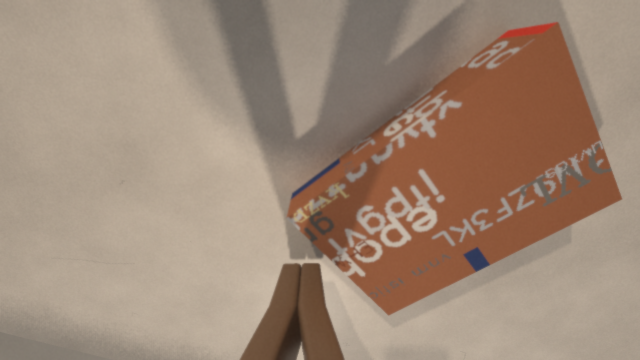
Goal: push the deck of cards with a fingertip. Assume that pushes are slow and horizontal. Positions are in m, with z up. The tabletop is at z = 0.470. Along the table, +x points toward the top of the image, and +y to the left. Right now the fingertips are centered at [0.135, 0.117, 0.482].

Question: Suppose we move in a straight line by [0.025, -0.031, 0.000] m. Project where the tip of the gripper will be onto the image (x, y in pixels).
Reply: [385, 235]

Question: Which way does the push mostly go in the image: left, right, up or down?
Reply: right

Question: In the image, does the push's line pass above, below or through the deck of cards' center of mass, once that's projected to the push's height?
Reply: Through it

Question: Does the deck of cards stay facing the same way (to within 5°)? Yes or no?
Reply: Yes
